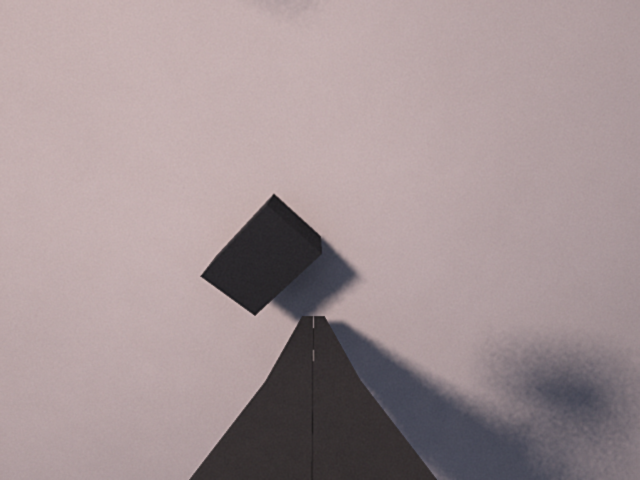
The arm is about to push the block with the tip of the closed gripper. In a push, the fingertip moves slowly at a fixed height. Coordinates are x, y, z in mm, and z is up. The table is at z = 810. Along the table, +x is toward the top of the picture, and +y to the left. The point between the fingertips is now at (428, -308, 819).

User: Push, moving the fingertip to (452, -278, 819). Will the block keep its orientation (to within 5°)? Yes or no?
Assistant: No

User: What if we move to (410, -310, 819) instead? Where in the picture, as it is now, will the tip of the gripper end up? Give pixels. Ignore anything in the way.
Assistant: (317, 352)

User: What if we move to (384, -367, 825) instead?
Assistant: (428, 398)

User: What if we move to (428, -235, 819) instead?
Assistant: (159, 326)

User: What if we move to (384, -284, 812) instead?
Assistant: (271, 380)
